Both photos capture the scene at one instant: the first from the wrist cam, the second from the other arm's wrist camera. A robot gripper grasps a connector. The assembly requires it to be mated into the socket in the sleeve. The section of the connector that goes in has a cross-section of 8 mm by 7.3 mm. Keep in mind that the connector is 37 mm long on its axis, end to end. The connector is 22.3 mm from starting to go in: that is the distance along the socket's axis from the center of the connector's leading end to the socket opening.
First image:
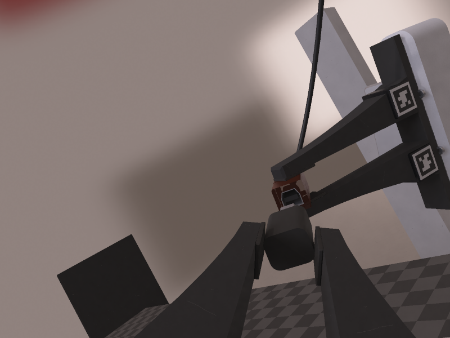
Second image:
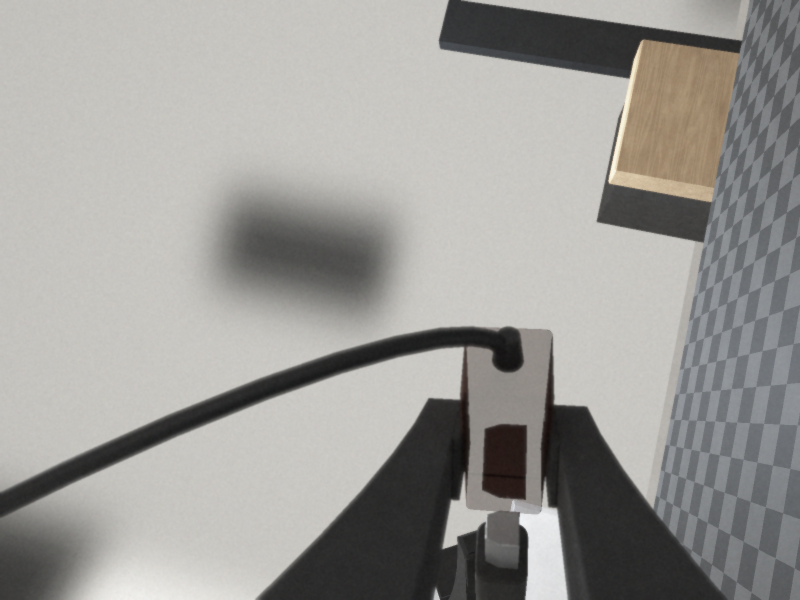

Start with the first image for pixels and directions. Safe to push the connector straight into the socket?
Yes. It's lined up and straight, so guide it straight in.
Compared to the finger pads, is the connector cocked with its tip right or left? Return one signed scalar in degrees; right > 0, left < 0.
0
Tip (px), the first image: [290, 213]
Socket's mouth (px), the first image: [291, 198]
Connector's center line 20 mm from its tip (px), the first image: [289, 230]
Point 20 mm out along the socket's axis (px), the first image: [290, 211]
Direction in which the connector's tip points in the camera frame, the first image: [0.18, -0.19, 0.97]
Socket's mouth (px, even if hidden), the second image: [504, 476]
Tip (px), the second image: [502, 527]
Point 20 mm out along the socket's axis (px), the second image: [502, 522]
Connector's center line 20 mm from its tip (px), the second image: [501, 565]
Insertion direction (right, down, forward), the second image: [-0.09, -0.68, -0.72]
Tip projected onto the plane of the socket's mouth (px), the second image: [504, 476]
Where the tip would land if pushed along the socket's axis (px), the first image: [291, 198]
